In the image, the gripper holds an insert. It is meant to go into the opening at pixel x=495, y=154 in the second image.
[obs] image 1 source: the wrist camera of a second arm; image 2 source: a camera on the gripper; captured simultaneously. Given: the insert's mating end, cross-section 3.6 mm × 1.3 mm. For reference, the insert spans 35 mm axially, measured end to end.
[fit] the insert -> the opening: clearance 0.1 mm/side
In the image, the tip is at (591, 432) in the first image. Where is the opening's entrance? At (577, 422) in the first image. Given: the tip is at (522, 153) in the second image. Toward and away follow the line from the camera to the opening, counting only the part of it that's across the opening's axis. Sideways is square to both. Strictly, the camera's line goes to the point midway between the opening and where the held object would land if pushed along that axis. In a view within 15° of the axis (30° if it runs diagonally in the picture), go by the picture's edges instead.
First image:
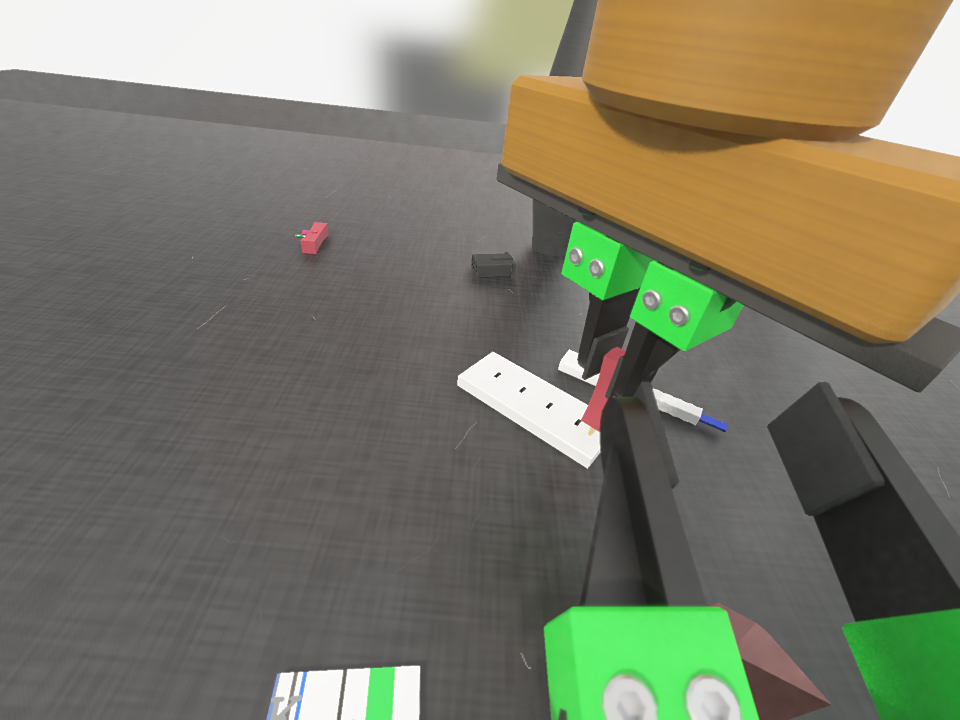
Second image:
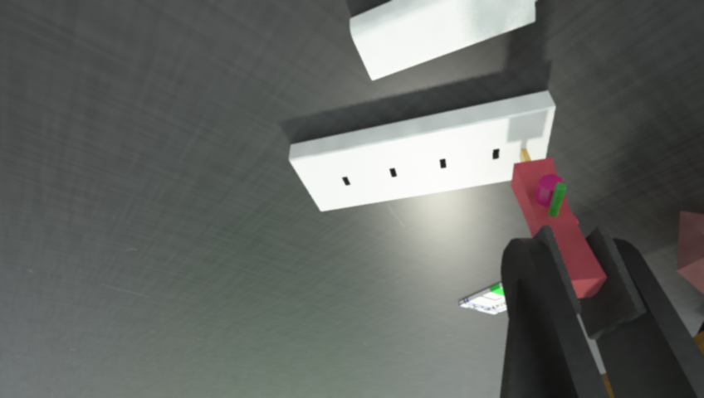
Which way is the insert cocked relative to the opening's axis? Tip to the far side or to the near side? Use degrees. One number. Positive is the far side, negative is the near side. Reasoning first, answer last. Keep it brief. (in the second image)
If it were straight, the insert would be seen about 51° from end-on
It's seen about 49° from end-on
Its back end leans 51 - 49 = 2° to the near side, so its tip points to the far side
=> 2
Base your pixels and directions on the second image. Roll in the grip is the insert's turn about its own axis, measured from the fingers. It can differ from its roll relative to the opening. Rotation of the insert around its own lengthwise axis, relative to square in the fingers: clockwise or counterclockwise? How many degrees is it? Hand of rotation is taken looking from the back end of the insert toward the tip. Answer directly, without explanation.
14° counterclockwise
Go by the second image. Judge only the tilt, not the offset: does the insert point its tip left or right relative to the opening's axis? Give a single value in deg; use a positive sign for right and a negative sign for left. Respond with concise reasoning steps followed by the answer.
Tip at (522, 153)
30 mm back along its center line: (566, 264)
If it were straight, that would be at (565, 267)
The difference has a component of 1.7 px right
At about 5.83 px/mm, that's 1.7 / 5.83 = 0.3 mm
Its back end leans asin(0.3 / 30) = 1° that way, so its tip points left
=> -1
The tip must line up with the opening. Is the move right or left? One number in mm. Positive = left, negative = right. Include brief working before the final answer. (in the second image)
Tip at (522, 153), opening at (495, 154)
Gap along the axis ≈ 0.2 mm
Pushed straight in, it lands at (522, 153)
Its miss has a component of 25.7 px right
Scale that way ≈ 4.51 px/mm
Offset = 25.7 / 4.51 = 5.7 mm
=> 5.7
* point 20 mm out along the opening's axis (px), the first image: (591, 382)
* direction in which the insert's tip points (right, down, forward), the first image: [-0.12, 0.80, 0.58]
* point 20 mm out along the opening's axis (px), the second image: (517, 223)
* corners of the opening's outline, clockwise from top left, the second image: (492, 149), (499, 148), (499, 158), (492, 159)
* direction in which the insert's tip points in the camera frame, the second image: [0.01, -0.78, 0.62]
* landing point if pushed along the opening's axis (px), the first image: (591, 433)
